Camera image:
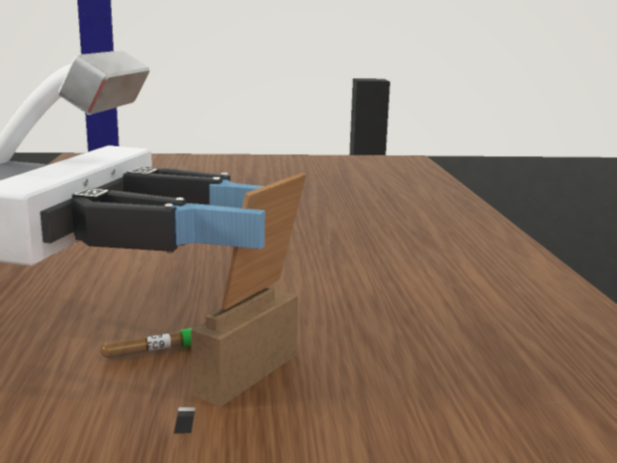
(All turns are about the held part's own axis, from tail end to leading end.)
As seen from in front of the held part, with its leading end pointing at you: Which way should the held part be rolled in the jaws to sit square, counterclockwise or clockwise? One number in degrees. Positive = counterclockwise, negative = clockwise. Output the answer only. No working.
-19.0
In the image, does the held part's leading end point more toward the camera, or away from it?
Away
